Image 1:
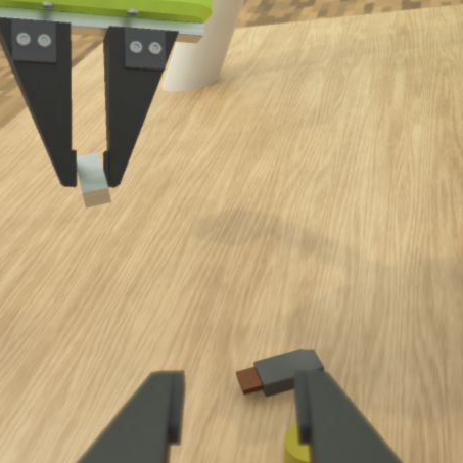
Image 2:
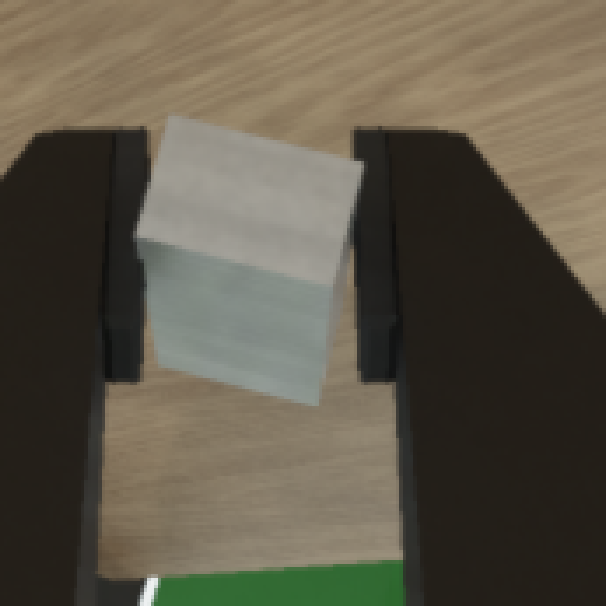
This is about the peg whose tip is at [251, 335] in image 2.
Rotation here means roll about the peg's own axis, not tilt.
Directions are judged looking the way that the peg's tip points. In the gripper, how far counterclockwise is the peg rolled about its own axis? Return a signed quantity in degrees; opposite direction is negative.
-15
